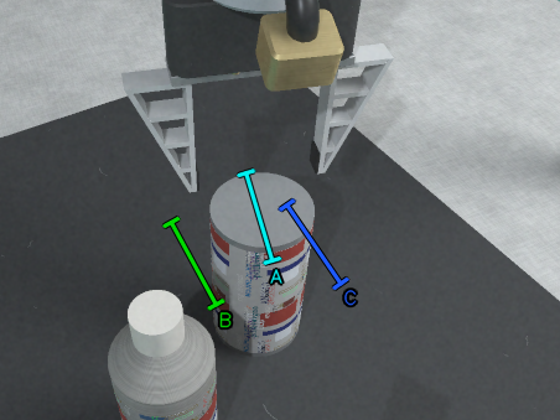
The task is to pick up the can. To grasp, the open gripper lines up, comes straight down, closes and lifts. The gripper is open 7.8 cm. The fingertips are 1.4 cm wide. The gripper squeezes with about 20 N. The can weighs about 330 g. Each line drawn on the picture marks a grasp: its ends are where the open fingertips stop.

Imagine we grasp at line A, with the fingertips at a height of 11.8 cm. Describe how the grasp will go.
It's held firmly, and lifts cleanly.
